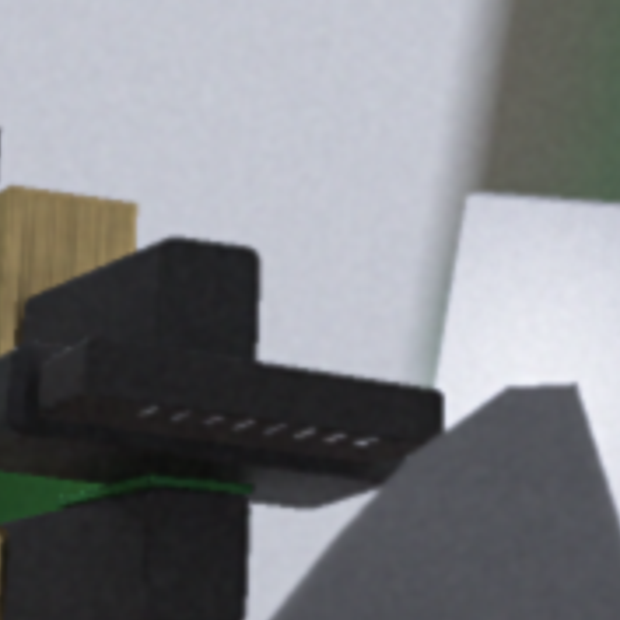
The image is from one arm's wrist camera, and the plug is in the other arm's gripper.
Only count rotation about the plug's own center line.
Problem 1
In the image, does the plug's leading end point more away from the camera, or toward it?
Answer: toward

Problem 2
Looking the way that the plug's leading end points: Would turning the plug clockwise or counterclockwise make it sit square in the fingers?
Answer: clockwise
